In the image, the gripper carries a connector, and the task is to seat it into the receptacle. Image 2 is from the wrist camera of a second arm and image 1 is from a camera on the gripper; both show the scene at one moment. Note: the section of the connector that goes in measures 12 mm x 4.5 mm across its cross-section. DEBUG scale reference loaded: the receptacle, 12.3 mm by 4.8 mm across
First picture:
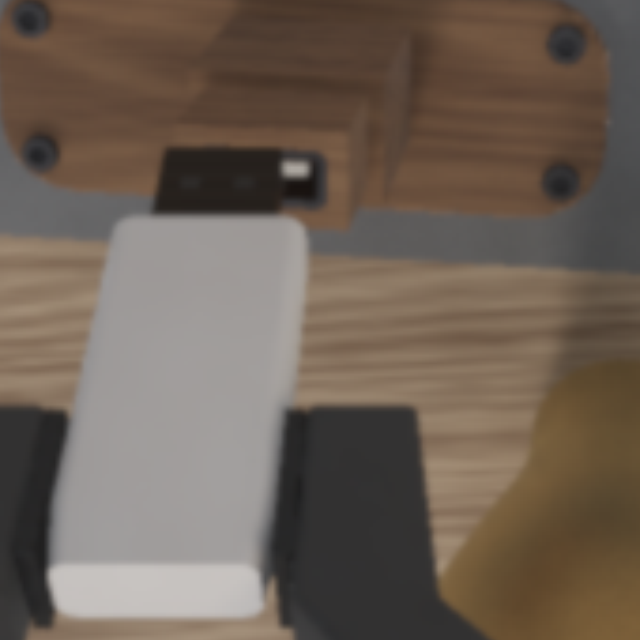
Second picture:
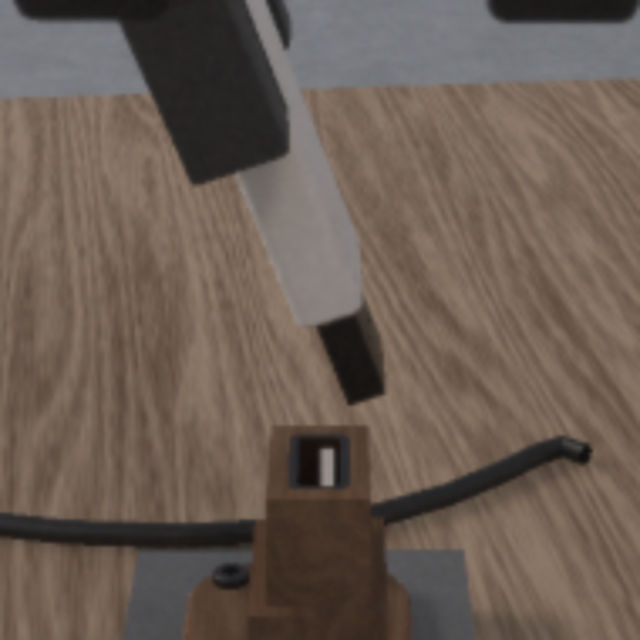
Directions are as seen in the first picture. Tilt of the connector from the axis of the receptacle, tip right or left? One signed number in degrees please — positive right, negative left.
-6
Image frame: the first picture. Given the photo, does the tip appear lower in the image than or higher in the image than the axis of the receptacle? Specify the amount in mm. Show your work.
Tip at (225, 163), receptacle at (262, 177)
Gap along the axis ≈ 9.9 mm
Pushed straight in, it lands at (246, 131)
Its miss has a component of 46.1 px toward the top of the picture
Scale that way ≈ 8.71 px/mm
Offset = 46.1 / 8.71 = 5.3 mm
Answer: higher, 5.3 mm
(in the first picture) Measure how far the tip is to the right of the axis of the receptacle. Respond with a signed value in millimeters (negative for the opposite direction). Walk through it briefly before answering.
Tip at (225, 163), receptacle at (262, 177)
Gap along the axis ≈ 9.9 mm
Pushed straight in, it lands at (246, 131)
Its miss has a component of 13.4 px left
Scale that way ≈ 9.11 px/mm
Offset = 13.4 / 9.11 = 1.5 mm
Answer: -1.5
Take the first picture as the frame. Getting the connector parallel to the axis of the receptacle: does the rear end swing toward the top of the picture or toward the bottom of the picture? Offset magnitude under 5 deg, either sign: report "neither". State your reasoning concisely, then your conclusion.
Tip at (225, 163)
50 mm back along its center line: (160, 569)
If it were straight, that would be at (67, 396)
The difference has a component of 191.2 px toward the bottom of the picture
At about 11.39 px/mm, that's 191.2 / 11.39 = 16.8 mm
Its rear end leans asin(16.8 / 50) = 20° that way, so its tip points toward the top of the picture
Answer: up
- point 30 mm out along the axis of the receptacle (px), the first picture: (192, 293)
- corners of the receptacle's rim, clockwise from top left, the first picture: (206, 154), (317, 160), (318, 201), (207, 194)
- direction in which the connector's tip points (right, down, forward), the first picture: [0.00, -0.64, 0.77]
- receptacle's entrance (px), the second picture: (319, 461)
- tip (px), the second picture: (366, 374)
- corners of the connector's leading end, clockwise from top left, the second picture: (346, 354), (383, 342), (387, 395), (348, 407)
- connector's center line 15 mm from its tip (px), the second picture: (321, 262)
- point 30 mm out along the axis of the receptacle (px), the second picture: (318, 209)
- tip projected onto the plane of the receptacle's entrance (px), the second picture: (365, 455)
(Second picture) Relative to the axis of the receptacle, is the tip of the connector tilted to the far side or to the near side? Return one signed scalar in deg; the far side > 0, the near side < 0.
7
